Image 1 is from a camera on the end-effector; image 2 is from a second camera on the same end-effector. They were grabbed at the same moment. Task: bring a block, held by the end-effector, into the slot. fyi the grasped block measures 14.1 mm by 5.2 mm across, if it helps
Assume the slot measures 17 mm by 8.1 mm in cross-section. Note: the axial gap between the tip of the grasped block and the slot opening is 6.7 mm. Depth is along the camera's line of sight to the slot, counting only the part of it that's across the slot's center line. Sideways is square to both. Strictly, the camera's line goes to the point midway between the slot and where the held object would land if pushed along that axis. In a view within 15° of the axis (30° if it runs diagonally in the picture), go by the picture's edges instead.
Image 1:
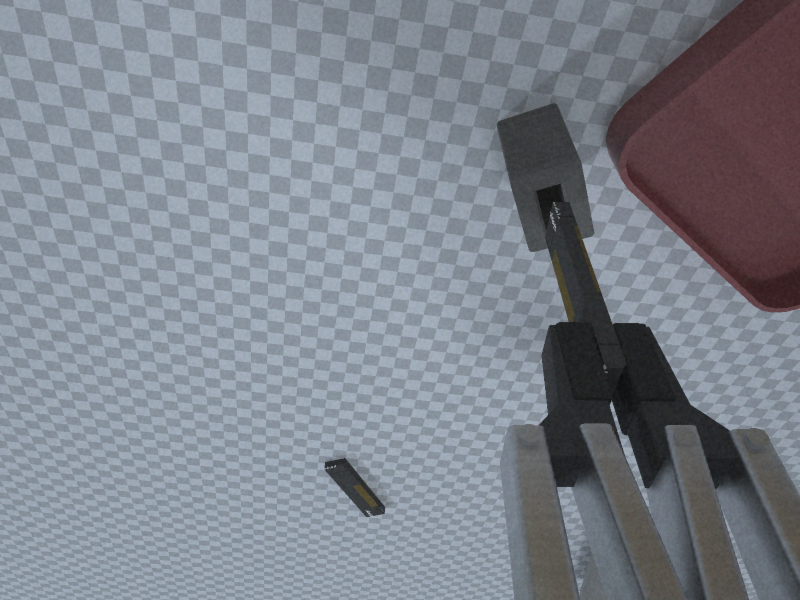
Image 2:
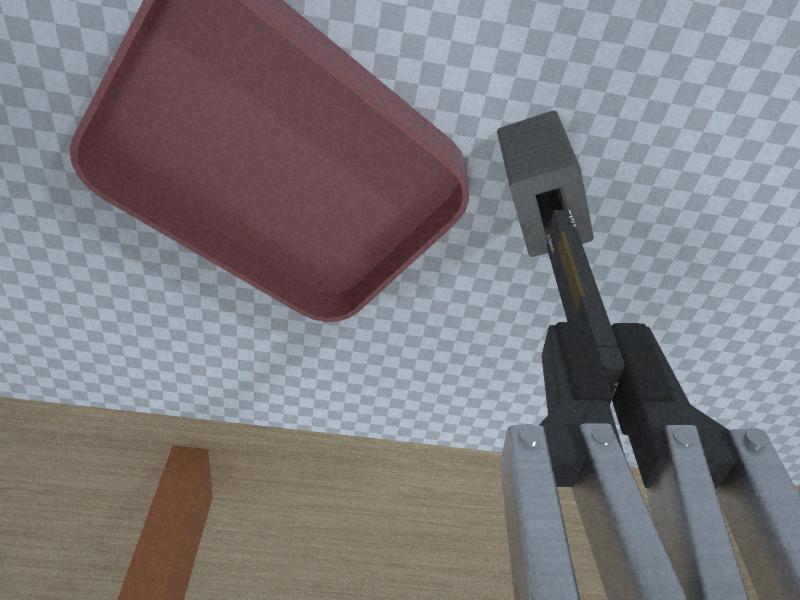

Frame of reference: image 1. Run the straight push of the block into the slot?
No. Twist the block 20.9° counterclockwise, as seen from its back end. Then slide it straight in.
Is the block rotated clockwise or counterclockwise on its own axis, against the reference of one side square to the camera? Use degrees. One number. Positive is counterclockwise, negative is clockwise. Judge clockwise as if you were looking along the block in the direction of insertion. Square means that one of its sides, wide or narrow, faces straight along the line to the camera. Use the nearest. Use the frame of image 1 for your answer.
-24.3
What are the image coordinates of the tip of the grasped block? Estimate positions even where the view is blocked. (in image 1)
(556, 218)
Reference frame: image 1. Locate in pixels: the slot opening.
(553, 209)
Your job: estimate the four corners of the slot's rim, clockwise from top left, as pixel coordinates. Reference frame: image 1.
(536, 192), (561, 185), (570, 225), (546, 231)
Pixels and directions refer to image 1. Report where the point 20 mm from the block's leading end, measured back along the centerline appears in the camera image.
(568, 258)
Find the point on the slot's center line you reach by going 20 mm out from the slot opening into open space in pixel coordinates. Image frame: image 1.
(565, 246)
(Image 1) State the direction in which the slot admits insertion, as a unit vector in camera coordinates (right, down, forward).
[0.01, -0.68, 0.73]
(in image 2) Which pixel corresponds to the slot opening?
(553, 213)
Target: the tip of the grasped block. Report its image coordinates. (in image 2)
(557, 227)
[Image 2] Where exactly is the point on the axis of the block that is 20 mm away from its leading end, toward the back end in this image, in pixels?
(569, 264)
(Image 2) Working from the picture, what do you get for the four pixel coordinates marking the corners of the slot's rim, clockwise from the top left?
(535, 196), (560, 189), (569, 230), (545, 236)
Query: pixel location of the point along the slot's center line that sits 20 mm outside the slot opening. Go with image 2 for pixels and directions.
(564, 249)
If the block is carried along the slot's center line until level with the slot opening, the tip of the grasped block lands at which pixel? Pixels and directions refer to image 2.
(554, 215)
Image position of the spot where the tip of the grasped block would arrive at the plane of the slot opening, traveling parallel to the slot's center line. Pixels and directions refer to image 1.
(552, 207)
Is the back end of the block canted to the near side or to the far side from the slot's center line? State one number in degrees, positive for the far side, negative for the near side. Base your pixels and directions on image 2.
-0.2
